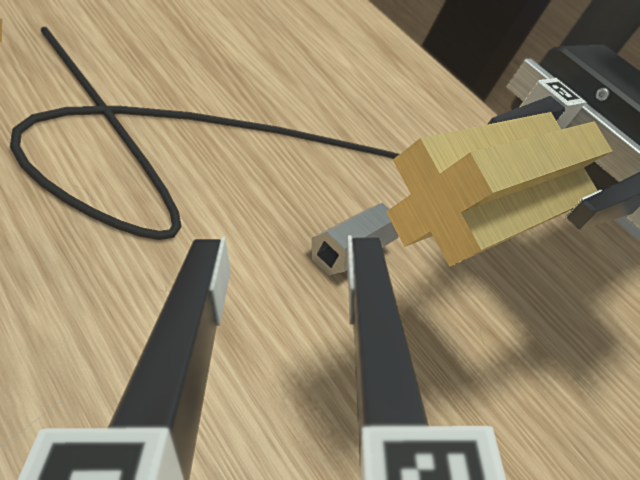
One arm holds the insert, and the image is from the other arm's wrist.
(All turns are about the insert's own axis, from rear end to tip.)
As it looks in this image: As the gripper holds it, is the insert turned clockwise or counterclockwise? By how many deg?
Clockwise, 18.8°
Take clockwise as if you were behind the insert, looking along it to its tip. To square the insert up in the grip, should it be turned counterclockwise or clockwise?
Clockwise
